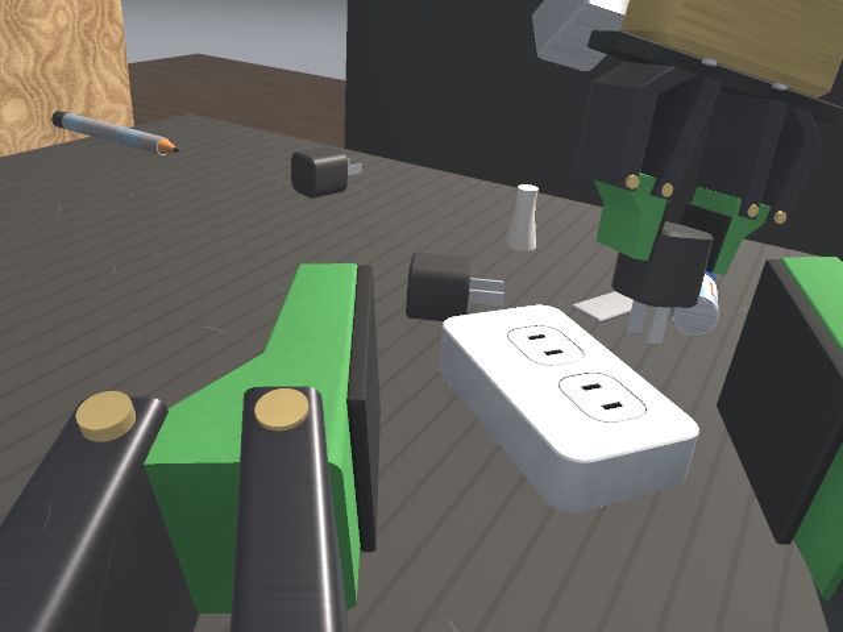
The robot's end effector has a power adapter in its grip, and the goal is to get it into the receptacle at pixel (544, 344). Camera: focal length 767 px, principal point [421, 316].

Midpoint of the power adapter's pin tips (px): [643, 338]
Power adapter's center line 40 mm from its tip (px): [666, 239]
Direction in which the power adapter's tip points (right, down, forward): [-0.14, 0.95, 0.27]
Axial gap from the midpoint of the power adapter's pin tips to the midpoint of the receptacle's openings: 6.2 mm
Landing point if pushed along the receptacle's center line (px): [640, 352]

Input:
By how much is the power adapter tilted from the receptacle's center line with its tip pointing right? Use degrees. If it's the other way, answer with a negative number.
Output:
-0.8

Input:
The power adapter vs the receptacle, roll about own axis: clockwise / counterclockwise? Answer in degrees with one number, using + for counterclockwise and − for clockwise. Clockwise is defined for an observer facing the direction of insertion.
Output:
-2.4

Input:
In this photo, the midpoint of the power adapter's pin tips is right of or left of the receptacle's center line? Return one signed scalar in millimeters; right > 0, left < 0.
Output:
36.8

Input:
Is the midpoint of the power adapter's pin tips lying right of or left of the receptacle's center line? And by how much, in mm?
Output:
Right, 36.8 mm

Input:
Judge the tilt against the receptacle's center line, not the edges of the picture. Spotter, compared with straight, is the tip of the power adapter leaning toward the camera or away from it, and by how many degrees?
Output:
Toward the camera, 12.1°

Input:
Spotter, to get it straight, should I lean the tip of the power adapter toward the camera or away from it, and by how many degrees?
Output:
Away from the camera, 12.1°
